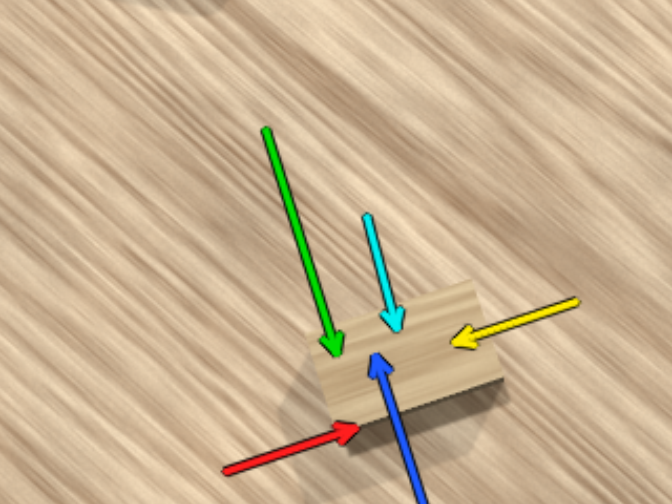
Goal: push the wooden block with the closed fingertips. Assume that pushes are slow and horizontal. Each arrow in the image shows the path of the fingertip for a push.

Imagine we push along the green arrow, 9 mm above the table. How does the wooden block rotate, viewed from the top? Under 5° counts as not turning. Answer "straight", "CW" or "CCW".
CCW
